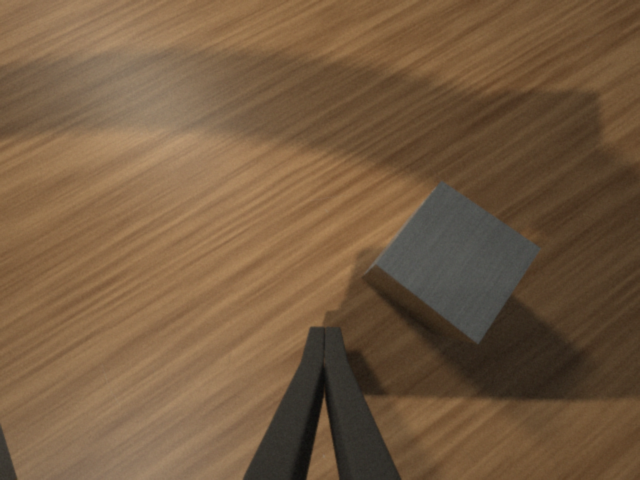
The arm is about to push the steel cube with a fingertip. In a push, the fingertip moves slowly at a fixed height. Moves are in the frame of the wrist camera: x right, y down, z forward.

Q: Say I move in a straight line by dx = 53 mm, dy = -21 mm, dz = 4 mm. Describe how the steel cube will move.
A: It slides, and turns counterclockwise by about 30° (seen from above).
